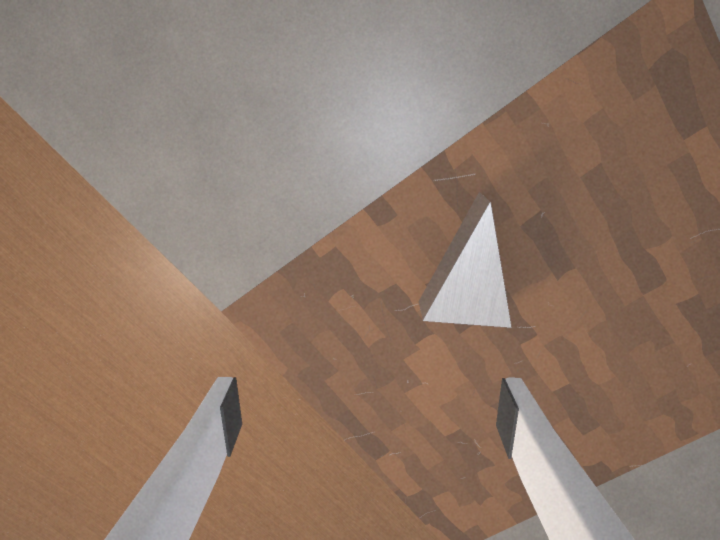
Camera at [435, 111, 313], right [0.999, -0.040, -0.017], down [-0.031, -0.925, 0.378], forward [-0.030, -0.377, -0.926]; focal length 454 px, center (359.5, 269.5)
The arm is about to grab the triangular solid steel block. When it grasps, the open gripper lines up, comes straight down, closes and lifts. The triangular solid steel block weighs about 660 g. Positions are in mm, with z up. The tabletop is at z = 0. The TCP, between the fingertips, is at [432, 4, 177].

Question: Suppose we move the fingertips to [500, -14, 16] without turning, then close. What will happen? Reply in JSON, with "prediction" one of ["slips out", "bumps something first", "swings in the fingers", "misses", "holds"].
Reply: {"prediction": "holds"}

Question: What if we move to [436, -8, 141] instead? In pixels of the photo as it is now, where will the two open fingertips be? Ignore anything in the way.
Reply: [274, 370] and [486, 370]

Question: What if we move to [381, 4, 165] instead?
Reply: [121, 384] and [360, 385]

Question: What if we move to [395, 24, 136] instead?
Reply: [174, 305] and [391, 305]

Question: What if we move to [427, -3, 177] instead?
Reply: [228, 415] and [483, 417]
